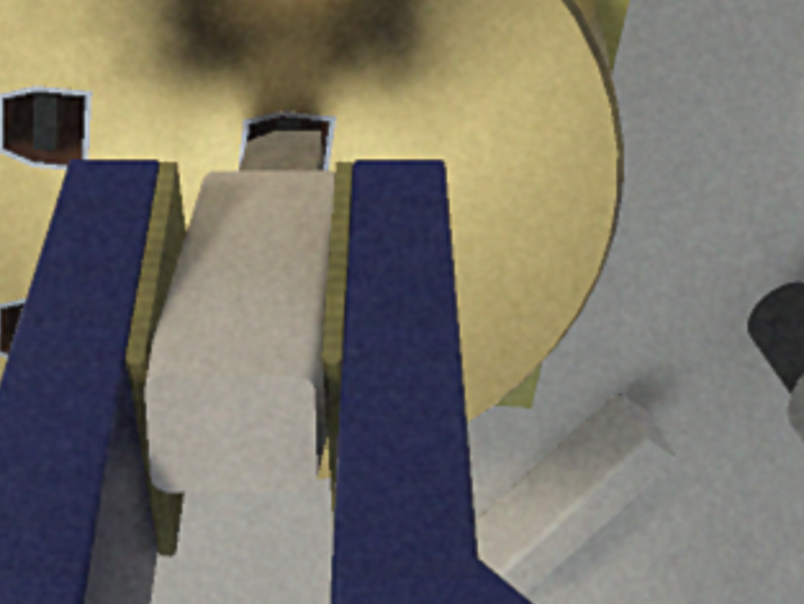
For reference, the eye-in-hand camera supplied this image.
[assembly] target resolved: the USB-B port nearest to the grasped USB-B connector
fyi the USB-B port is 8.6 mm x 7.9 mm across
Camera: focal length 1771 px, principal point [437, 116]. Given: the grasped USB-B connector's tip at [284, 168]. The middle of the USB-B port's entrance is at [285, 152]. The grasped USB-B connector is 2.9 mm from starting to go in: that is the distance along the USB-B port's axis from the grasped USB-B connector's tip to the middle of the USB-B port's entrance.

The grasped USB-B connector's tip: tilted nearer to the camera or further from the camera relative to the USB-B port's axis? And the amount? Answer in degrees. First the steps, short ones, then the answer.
If it were straight, the grasped USB-B connector would be seen about 36° from end-on
It's seen about 23° from end-on
Its back end leans 36 - 23 = 13° nearer to the camera, so its tip points further from the camera
Answer: 13° further
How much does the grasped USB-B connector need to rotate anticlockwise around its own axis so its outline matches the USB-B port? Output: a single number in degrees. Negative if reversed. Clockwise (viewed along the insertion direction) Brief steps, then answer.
Across its tip, its midline runs from [247, 168] to [322, 168]
Matched to the USB-B port, that would run from [247, 163] to [322, 173]
So it's rolled about 8° anticlockwise
Answer: -8
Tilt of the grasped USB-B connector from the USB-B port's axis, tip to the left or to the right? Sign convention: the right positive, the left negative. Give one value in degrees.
3
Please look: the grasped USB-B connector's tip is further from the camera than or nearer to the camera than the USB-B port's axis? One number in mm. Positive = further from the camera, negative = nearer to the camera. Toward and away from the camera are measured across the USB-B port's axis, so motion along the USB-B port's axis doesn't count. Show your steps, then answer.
Tip at [284, 168], USB-B port at [285, 152]
Gap along the axis ≈ 2.9 mm
Pushed straight in, it lands at [286, 151]
Its miss has a component of 1.2 px nearer to the camera
Scale that way ≈ 8.3 px/mm
Offset = 1.2 / 8.3 = 0.1 mm
Answer: -0.1
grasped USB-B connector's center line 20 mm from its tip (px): [267, 257]
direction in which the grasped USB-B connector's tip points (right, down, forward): [0.00, -0.36, 0.93]
